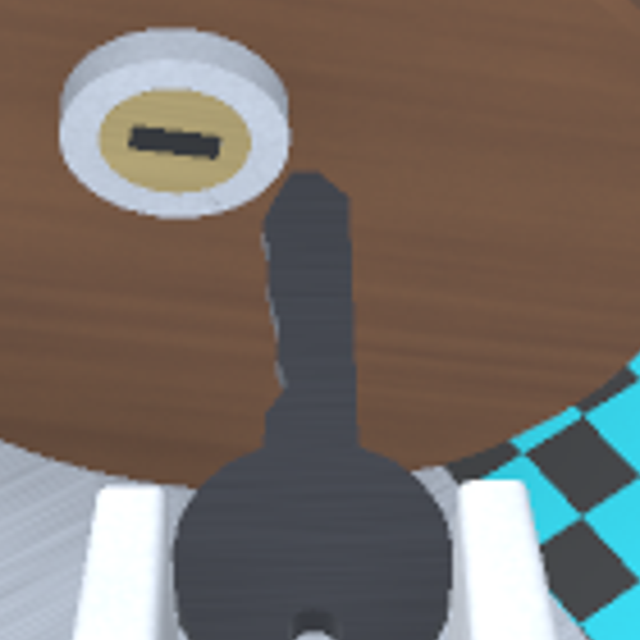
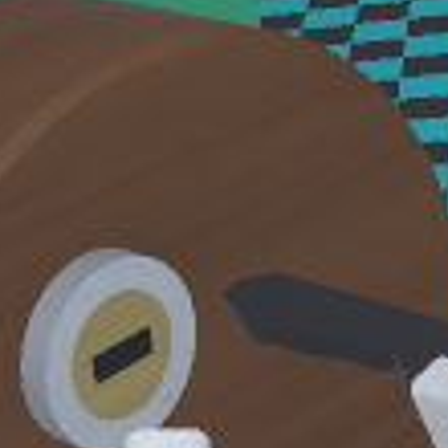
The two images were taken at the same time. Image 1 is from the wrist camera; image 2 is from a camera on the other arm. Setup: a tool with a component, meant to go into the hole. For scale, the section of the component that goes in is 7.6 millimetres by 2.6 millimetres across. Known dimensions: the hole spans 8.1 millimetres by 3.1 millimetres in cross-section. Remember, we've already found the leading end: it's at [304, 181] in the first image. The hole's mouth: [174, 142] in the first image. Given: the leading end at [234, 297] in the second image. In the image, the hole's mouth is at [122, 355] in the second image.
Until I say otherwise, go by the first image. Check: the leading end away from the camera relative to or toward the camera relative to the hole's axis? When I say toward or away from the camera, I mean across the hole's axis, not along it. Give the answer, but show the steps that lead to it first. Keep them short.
The first image: leading end at [304, 181], hole at [174, 142]
The second image: leading end at [234, 297], hole at [122, 355]
Let g be the gap along the axis, d the offset away from the first image's camera, and s the offset to the right in the first image
s ≈ 11.4 mm
In the first image it looks 3.0 mm out along the axis: 0.74 g + 0.68 d - 0.03 s = 3.0
In the second image it looks -9.2 mm across the axis (down is positive): 0.66 d - 0.75 s = -9.2
Solving: g = 5.4 mm, d = -1.0 mm
Answer: toward

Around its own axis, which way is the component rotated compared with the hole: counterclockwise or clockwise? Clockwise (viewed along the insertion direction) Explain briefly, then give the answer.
Across its leading end, its midline runs from [291, 182] to [317, 181]
Matched to the hole, that would run from [291, 180] to [317, 183]
So it's rolled about 12° counterclockwise
Answer: counterclockwise

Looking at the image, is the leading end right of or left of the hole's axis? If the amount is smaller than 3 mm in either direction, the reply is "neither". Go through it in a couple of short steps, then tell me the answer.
Leading end at [304, 181], hole at [174, 142]
Gap along the axis ≈ 5.4 mm
Pushed straight in, it lands at [303, 136]
Its miss has a component of 128.9 px right
Scale that way ≈ 11.28 px/mm
Offset = 128.9 / 11.28 = 11.4 mm
Answer: right
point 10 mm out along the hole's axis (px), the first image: [172, 228]
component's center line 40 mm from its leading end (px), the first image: [312, 578]
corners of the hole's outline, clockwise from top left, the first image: [131, 124], [222, 136], [217, 159], [127, 148]
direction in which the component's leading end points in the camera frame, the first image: [-0.02, -0.83, 0.56]
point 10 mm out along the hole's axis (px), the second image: [192, 379]
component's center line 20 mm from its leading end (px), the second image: [384, 343]
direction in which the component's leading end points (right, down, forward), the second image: [-0.63, -0.24, 0.74]
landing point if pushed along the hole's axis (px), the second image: [196, 285]
